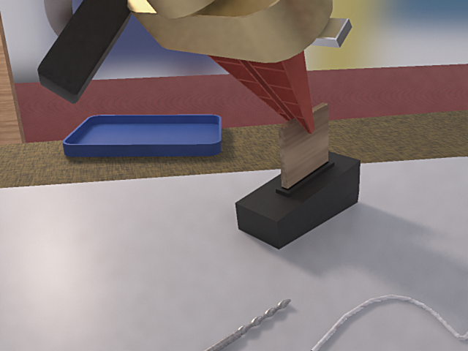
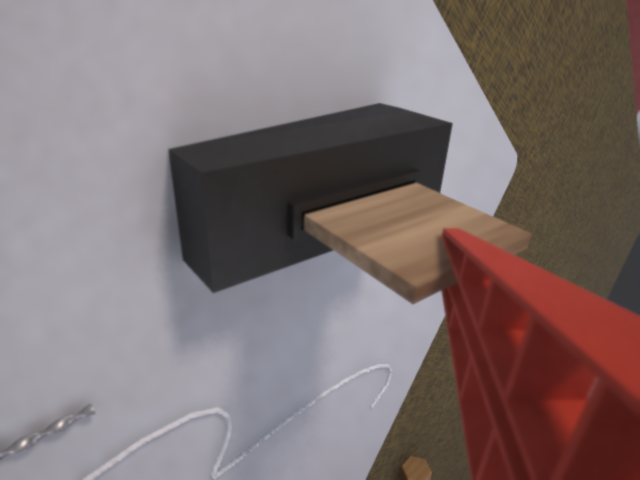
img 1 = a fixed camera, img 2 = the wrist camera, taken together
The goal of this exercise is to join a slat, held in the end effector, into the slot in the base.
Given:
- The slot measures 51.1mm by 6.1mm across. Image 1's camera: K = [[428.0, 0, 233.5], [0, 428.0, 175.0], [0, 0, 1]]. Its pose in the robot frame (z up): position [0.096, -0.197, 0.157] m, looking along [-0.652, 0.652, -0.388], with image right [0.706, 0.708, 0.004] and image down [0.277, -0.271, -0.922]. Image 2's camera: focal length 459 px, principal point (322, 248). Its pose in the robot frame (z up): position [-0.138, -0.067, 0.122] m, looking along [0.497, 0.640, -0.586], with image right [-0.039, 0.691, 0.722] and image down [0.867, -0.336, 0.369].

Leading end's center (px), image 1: (306, 173)
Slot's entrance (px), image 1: (306, 174)
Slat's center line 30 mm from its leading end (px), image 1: (305, 136)
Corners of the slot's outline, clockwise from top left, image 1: (281, 187), (322, 160), (329, 162), (287, 190)
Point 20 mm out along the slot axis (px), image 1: (305, 150)
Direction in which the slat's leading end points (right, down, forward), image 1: [0.10, 0.87, 0.49]
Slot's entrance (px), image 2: (362, 203)
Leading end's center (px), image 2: (364, 204)
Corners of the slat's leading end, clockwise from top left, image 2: (304, 214), (416, 182), (414, 195), (304, 229)
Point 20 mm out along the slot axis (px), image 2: (405, 225)
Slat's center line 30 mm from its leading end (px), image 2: (431, 240)
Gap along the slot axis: 1.2 mm
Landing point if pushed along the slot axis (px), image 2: (362, 203)
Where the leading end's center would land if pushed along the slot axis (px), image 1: (306, 174)
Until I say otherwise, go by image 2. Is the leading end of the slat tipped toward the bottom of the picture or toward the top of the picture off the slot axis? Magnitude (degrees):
0°
